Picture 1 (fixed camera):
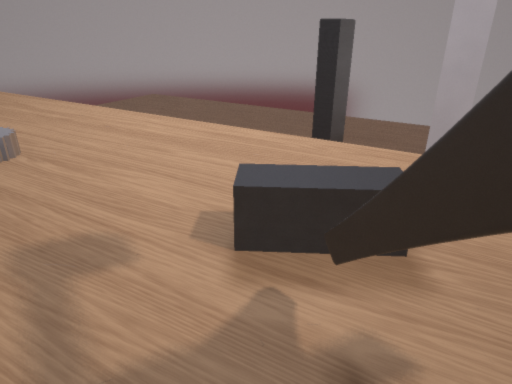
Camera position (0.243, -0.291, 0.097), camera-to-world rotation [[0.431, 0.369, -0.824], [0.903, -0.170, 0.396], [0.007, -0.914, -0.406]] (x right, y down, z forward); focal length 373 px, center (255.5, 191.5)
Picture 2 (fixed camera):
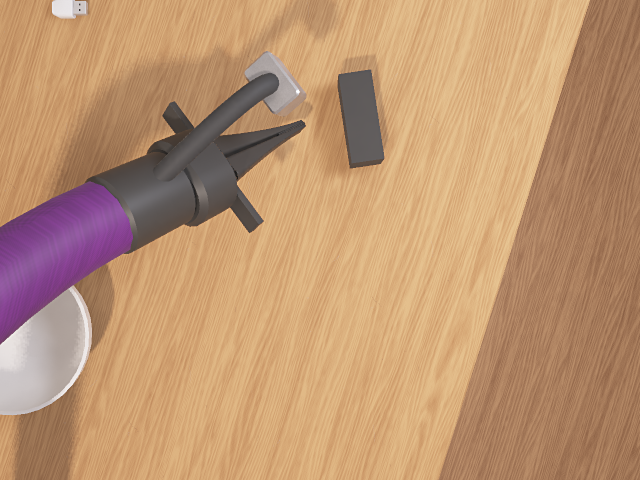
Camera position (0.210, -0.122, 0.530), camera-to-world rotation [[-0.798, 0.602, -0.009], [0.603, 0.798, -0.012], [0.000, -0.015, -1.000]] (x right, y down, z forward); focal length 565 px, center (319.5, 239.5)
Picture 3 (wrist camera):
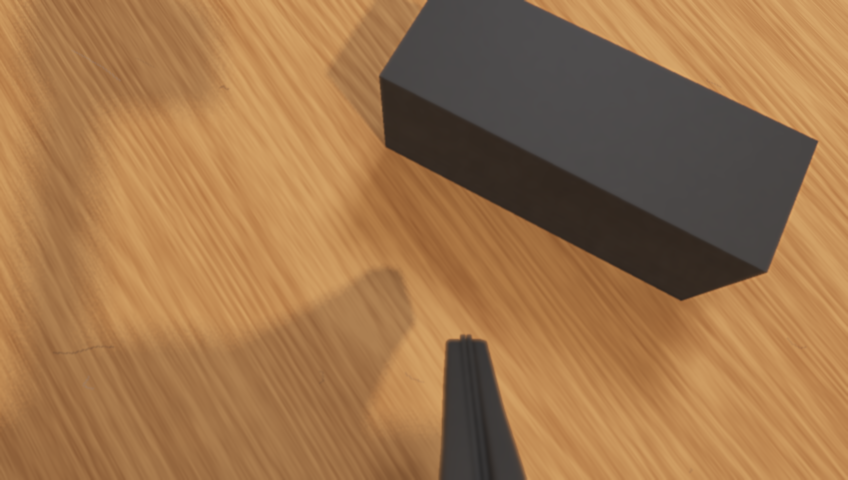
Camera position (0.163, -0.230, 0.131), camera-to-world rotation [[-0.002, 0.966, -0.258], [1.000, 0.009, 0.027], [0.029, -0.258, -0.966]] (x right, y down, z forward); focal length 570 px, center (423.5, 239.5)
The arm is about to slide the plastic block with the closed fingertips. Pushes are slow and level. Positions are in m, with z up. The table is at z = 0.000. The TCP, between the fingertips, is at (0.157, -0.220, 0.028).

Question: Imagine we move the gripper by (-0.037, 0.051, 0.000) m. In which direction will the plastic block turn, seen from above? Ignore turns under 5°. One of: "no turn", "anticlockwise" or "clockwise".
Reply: anticlockwise
